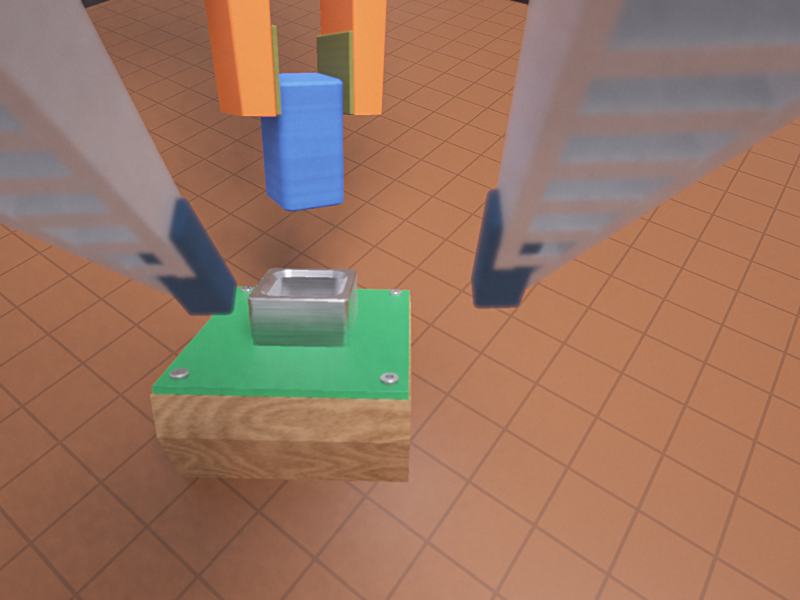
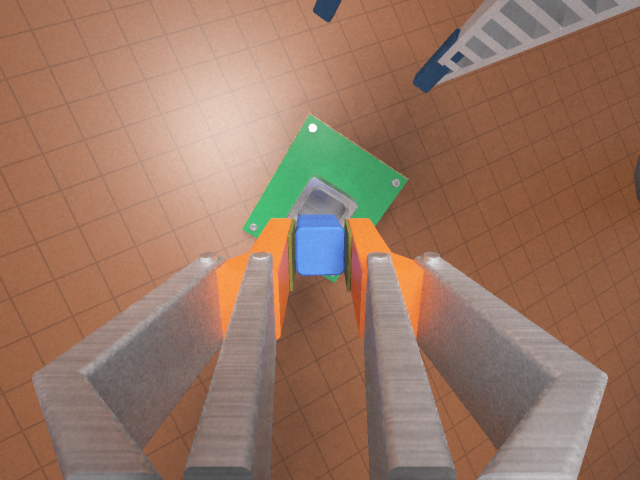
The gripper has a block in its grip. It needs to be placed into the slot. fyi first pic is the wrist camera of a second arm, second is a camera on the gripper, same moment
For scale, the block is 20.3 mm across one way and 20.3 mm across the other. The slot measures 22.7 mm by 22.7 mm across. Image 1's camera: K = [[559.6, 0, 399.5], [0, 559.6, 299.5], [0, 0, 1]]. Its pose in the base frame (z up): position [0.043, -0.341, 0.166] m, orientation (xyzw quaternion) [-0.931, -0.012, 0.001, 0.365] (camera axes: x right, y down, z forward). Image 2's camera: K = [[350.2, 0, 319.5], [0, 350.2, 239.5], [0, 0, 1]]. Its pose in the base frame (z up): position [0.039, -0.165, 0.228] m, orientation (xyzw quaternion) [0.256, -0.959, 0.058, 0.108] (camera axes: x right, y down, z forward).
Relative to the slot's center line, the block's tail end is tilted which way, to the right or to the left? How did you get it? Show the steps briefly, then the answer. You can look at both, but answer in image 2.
Leading end at (317, 234)
30 mm back along its center line: (319, 248)
If it were straight, that would be at (316, 256)
The difference has a component of 3.4 px to the right
At about 2.36 px/mm, that's 3.4 / 2.36 = 1.4 mm
Its tail end leans asin(1.4 / 30) = 3° that way, so its leading end points to the left
=> right
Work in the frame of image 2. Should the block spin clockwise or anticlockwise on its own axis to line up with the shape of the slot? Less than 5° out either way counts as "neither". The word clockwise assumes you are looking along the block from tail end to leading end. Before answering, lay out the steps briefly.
Across its leading end, its midline runs from (298, 234) to (335, 233)
Matched to the slot, that would run from (301, 224) to (332, 243)
So it's rolled about 32° anticlockwise
=> clockwise
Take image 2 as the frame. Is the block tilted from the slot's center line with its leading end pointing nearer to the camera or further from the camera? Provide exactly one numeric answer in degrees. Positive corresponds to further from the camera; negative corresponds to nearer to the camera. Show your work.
Leading end at (317, 234)
30 mm back along its center line: (319, 248)
If it were straight, that would be at (316, 256)
The difference has a component of 7.9 px nearer to the camera
At about 2.2 px/mm, that's 7.9 / 2.2 = 3.6 mm
Its tail end leans asin(3.6 / 30) = 7° that way, so its leading end points further from the camera
=> 7
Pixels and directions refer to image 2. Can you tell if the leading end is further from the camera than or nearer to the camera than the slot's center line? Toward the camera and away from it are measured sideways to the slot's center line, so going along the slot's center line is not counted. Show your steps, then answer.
Image 2: leading end at (317, 234), slot at (321, 213)
Image 1: leading end at (304, 199), slot at (305, 282)
Let g be the gap along the axis, d the offset away from image 2's camera, and s the offset to the right in image 2
s ≈ -2.2 mm
In image 2 it looks 10.1 mm out along the axis: 0.26 g + 0.96 d + 0.02 s = 10.1
In image 1 it looks 26.6 mm out along the axis: 0.95 g + 0.3 d - 0.12 s = 26.6
Solving: g = 26.7 mm, d = 3.3 mm
=> further
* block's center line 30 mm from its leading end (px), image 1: (300, 101)
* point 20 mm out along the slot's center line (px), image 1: (303, 223)
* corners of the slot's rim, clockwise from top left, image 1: (279, 271), (343, 272), (335, 295), (263, 293)
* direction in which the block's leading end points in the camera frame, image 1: [-0.04, 0.88, 0.47]
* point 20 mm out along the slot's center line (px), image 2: (321, 223)
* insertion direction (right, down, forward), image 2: [0.00, -0.33, 0.94]
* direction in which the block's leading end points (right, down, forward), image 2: [-0.05, -0.22, 0.97]
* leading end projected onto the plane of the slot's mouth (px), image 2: (317, 219)
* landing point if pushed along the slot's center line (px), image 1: (308, 278)
